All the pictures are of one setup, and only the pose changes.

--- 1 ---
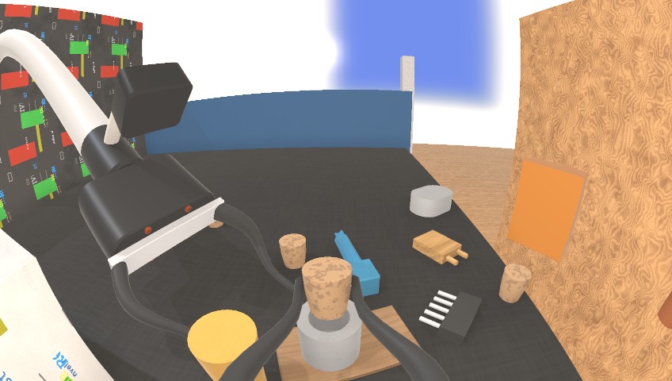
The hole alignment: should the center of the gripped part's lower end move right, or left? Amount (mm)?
Right, 0.1 mm
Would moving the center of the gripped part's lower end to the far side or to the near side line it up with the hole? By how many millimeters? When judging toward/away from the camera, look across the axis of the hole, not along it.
Far side, 2.8 mm
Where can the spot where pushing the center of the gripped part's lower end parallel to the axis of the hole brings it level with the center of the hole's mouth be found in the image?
[328, 320]
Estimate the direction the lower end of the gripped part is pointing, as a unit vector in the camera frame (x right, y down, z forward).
[0.02, 0.97, 0.26]

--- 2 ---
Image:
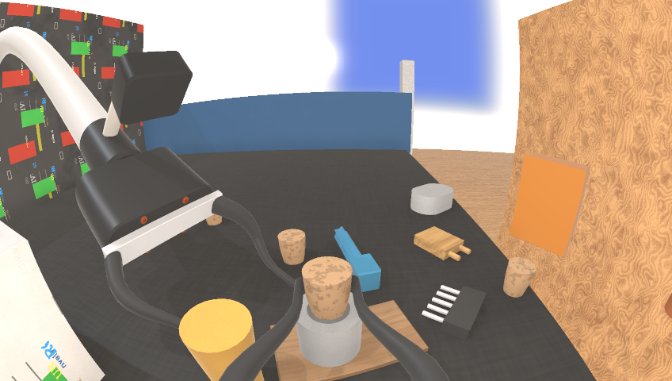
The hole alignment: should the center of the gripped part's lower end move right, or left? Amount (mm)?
0.0 mm
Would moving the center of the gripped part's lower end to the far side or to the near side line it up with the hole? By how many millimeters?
0.0 mm
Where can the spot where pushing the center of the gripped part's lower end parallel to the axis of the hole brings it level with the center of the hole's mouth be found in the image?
[328, 308]
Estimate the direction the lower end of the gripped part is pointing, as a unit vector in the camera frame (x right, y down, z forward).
[0.01, 0.95, 0.33]

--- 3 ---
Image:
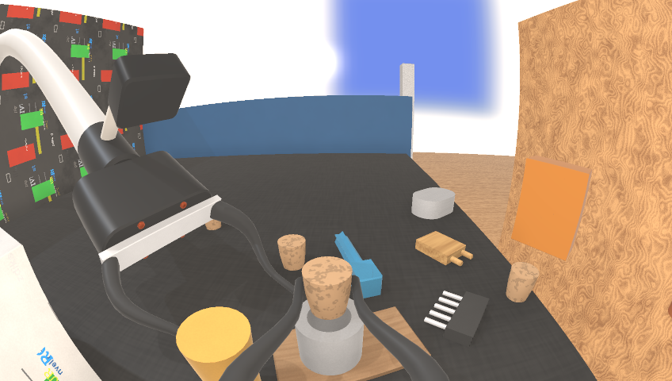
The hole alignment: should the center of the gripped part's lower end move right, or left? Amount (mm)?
Right, 0.2 mm
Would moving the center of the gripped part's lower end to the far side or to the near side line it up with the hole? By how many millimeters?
Near side, 4.6 mm
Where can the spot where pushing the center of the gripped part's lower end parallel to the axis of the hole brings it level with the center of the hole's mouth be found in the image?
[328, 310]
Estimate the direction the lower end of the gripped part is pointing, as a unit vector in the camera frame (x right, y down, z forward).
[0.01, 0.95, 0.33]

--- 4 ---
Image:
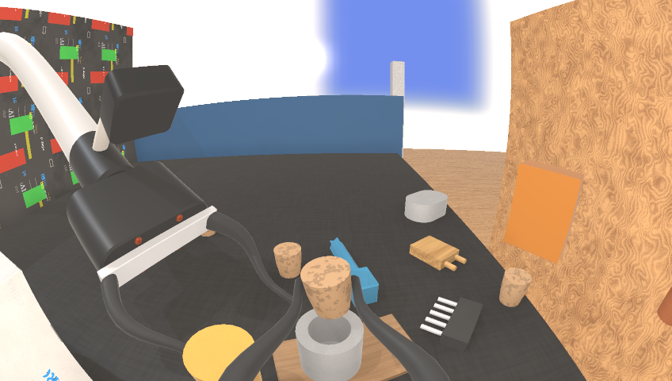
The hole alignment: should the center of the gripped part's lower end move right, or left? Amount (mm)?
Left, 1.8 mm
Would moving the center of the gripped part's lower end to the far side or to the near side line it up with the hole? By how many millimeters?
Near side, 6.6 mm
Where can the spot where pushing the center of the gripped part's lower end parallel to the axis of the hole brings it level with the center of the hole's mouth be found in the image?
[332, 319]
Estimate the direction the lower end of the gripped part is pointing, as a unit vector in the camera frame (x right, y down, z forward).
[0.13, 0.92, 0.38]

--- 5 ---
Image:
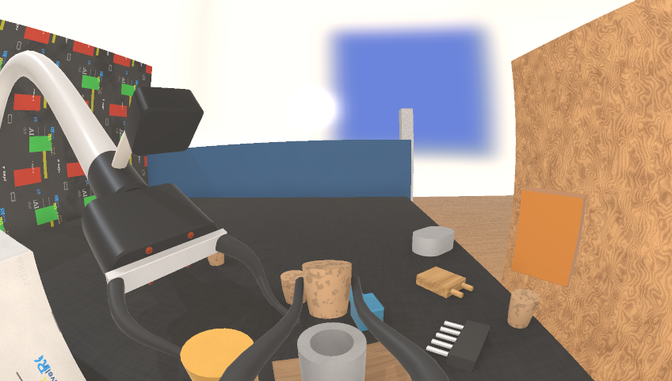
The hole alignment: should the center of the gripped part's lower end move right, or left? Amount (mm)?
Right, 1.3 mm
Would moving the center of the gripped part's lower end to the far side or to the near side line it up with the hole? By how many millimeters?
Near side, 2.5 mm
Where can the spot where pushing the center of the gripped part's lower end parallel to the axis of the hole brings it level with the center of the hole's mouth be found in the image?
[329, 338]
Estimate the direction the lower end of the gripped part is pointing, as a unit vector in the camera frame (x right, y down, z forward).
[0.02, 1.00, -0.07]

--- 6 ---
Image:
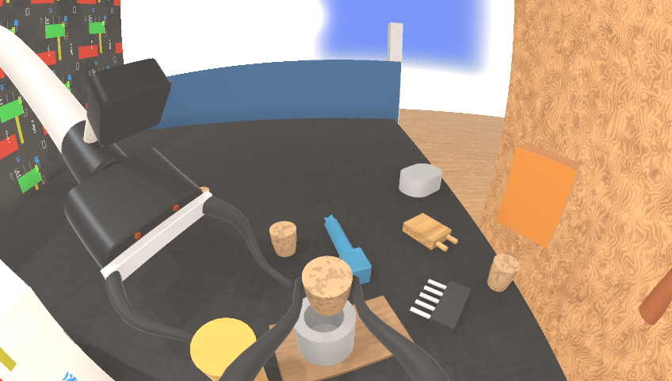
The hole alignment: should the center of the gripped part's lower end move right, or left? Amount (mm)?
Left, 2.5 mm
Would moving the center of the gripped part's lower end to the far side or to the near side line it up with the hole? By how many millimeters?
Near side, 1.7 mm
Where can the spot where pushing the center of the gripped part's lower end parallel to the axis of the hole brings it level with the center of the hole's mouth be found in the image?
[328, 313]
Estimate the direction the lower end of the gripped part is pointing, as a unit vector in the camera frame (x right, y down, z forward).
[-0.01, 0.79, 0.62]

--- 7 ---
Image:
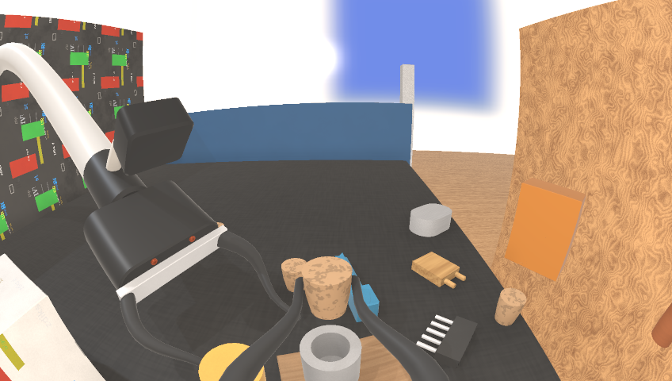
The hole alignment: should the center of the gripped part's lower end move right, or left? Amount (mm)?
Right, 0.2 mm
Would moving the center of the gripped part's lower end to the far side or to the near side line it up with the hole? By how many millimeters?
Near side, 2.8 mm
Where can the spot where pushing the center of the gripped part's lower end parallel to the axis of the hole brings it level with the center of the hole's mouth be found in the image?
[329, 342]
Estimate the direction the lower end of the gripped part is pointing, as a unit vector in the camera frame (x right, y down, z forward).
[0.01, 0.95, 0.33]

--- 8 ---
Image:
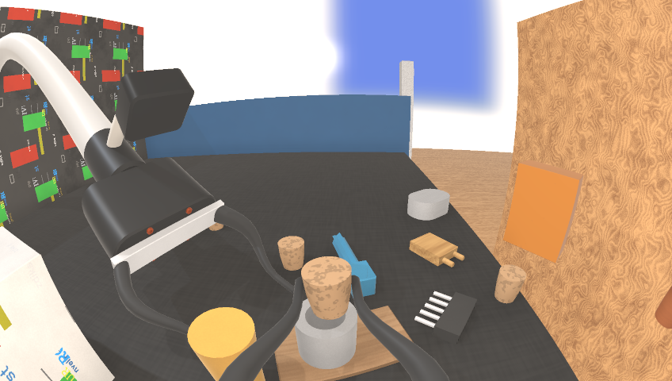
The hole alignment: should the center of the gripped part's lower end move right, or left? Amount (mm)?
Left, 2.6 mm
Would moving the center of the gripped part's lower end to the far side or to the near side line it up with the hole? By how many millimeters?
Far side, 5.1 mm
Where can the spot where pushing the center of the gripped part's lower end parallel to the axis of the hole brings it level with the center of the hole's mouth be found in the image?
[330, 321]
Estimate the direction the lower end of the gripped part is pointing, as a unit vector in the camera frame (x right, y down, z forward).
[0.06, 0.94, 0.34]
